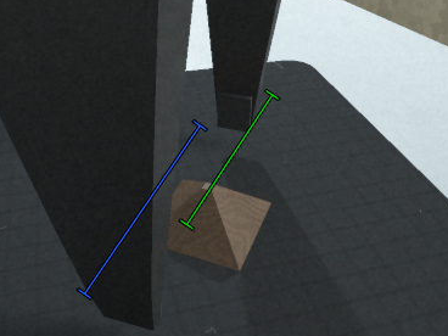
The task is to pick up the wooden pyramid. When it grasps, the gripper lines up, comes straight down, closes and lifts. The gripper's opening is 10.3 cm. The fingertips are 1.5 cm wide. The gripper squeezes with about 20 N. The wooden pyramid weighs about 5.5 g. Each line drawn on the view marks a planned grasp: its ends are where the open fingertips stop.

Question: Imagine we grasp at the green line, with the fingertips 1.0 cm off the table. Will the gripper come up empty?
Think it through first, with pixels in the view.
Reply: Open fingertips: (186, 224) and (272, 94)
Way in: clear.
The fingers overlap it by 0.7 cm from their tips.
They meet a corner or a slope.
That's too steep for friction to hold.
Answer: Yes.
